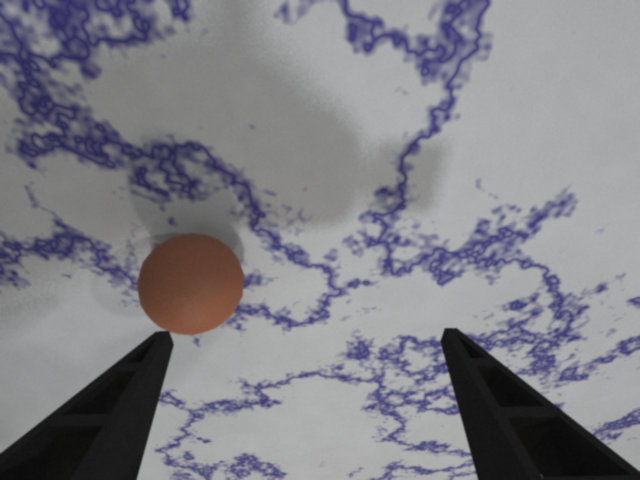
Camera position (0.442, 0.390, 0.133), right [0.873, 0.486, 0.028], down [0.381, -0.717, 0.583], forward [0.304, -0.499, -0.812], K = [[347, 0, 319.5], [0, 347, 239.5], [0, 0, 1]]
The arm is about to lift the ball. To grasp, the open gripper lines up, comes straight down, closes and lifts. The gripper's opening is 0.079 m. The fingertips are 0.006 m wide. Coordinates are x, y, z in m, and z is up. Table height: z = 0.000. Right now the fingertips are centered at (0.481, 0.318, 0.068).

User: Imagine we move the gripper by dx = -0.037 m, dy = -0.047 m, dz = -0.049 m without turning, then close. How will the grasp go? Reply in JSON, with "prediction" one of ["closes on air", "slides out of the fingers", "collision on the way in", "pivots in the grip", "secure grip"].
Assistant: {"prediction": "secure grip"}
